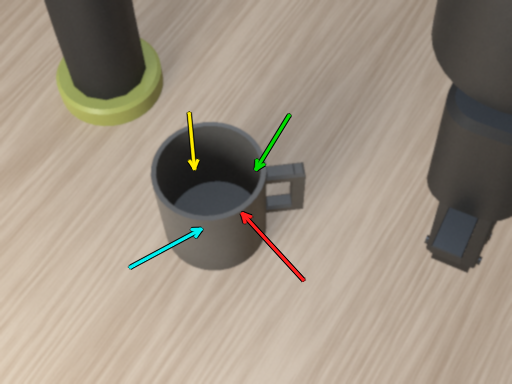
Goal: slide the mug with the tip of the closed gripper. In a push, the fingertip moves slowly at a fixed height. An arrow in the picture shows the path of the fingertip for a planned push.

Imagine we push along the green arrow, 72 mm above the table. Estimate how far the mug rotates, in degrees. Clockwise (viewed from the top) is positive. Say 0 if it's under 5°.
11
